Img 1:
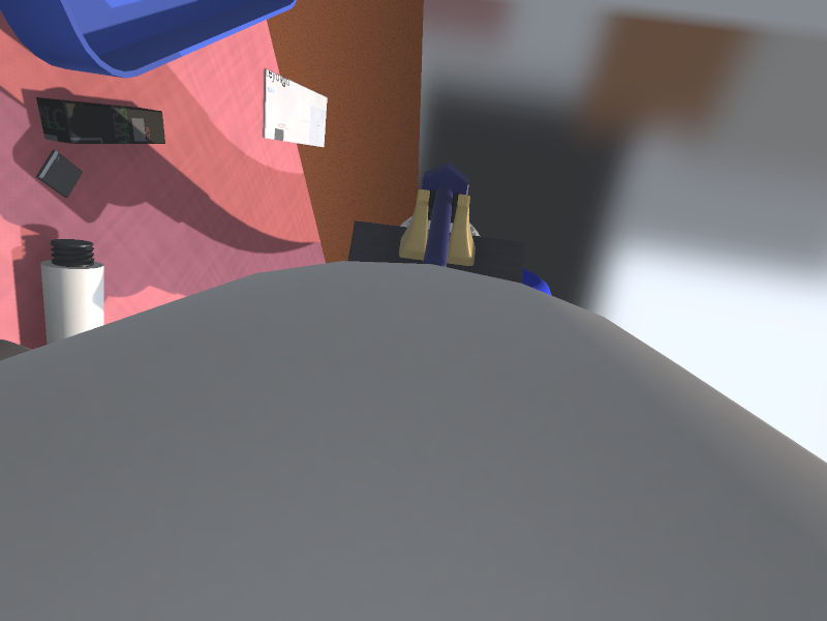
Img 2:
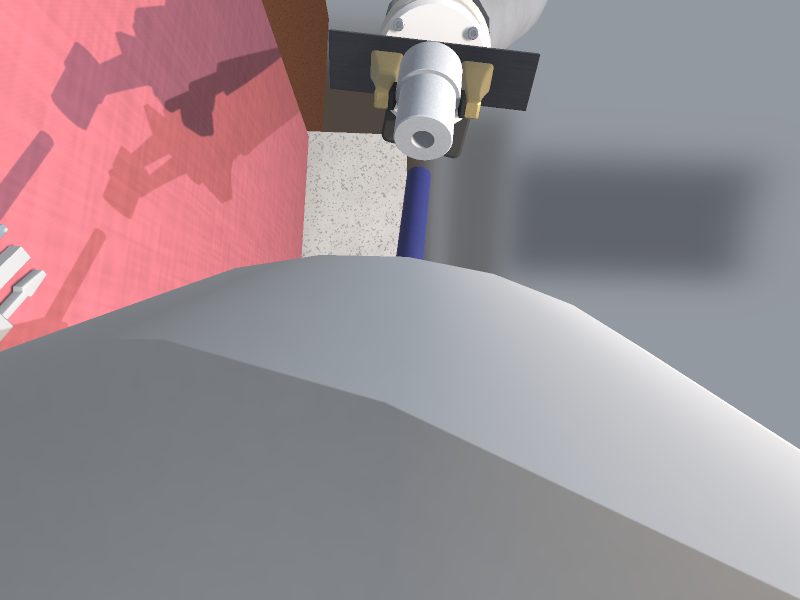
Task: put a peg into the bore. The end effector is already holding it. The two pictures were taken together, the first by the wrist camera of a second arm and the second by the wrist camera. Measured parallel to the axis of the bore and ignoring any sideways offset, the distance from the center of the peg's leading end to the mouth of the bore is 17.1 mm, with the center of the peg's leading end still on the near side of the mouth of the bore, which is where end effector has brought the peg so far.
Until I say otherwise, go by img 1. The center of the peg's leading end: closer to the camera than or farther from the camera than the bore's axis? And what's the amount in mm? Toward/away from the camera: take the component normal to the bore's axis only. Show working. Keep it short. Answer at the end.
Tip at (434, 269), bore at (430, 296)
Gap along the axis ≈ 17.1 mm
Pushed straight in, it lands at (429, 306)
Its miss has a component of 10.3 px farther from the camera
Scale that way ≈ 2.79 px/mm
Offset = 10.3 / 2.79 = 3.7 mm
=> farther, 3.7 mm
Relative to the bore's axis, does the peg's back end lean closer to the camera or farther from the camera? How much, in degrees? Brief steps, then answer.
Tip at (434, 269)
50 mm back along its center line: (442, 207)
If it were straight, that would be at (443, 192)
The difference has a component of 14.8 px farther from the camera
At about 2.32 px/mm, that's 14.8 / 2.32 = 6.4 mm
Its back end leans asin(6.4 / 50) = 7° that way, so its tip points closer to the camera
=> farther, 7 degrees
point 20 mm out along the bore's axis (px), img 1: (435, 253)
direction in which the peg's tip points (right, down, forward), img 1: [-0.09, 0.57, -0.81]
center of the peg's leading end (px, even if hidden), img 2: (419, 173)
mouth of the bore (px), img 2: (422, 139)
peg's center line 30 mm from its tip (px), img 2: (410, 252)
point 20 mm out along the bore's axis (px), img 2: (417, 188)
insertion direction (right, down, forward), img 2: [0.10, -0.92, 0.38]
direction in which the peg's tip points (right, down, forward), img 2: [0.09, -0.86, 0.50]
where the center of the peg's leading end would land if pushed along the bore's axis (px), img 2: (424, 131)
